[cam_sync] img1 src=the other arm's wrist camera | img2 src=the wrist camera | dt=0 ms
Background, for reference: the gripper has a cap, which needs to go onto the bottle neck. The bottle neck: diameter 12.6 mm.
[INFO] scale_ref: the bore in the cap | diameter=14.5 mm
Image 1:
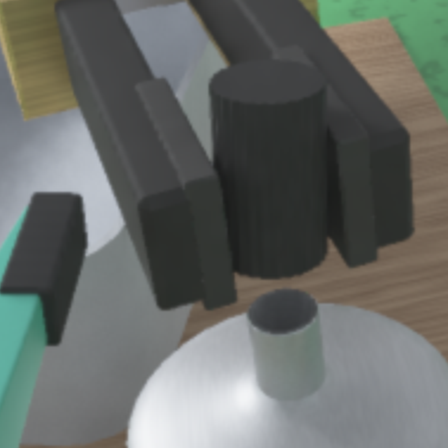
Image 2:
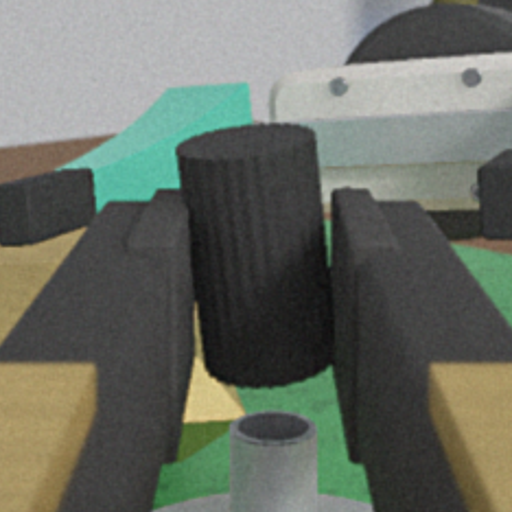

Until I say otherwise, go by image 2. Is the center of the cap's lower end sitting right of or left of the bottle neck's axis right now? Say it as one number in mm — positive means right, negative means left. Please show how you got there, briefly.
Leading end at [271, 357], bottle neck at [273, 426]
Gap along the axis ≈ 11.0 mm
Pushed straight on, it lands at [271, 434]
Its miss has a component of 2.2 px left
Scale that way ≈ 7.1 px/mm
Offset = 2.2 / 7.1 = 0.3 mm
Final answer: -0.3

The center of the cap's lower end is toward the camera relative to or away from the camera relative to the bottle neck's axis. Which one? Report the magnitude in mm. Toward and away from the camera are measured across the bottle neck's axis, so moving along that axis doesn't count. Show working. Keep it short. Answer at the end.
Image 2: leading end at [271, 357], bottle neck at [273, 426]
Image 1: leading end at [273, 251], bottle neck at [282, 310]
Let g be the gap along the axis, d the offset away from image 2's camera, and s the offset to the right in image 2
s ≈ -0.3 mm
In image 2 it looks 9.1 mm out along the axis: 0.92 g + 0.38 d = 9.1
In image 1 it looks 10.2 mm out along the axis: 0.76 g - 0.63 d - 0.15 s = 10.2
Solving: g = 11.0 mm, d = -2.8 mm
Final answer: toward, 2.8 mm

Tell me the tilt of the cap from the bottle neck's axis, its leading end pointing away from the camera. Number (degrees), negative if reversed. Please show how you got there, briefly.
If it were straight, the cap would be seen about 71° from end-on
It's seen about 65° from end-on
Its back end leans 71 - 65 = 6° toward the camera, so its leading end points away from the camera
Final answer: 6

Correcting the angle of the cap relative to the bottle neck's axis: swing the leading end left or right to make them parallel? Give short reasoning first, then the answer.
Leading end at [271, 357]
30 mm back along its center line: [246, 148]
If it were straight, that would be at [271, 143]
The difference has a component of 24.7 px left
At about 7.45 px/mm, that's 24.7 / 7.45 = 3.3 mm
Its back end leans asin(3.3 / 30) = 6° that way, so its leading end points right
Final answer: left
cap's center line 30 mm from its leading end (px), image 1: [268, 87]
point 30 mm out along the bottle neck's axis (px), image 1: [264, 167]
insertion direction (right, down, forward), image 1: [0.07, 0.84, 0.54]
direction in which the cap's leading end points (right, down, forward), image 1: [0.00, 0.91, 0.42]
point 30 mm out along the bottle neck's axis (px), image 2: [273, 218]
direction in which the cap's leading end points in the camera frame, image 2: [0.11, 0.97, 0.21]
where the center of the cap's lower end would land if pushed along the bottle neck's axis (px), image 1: [279, 300]
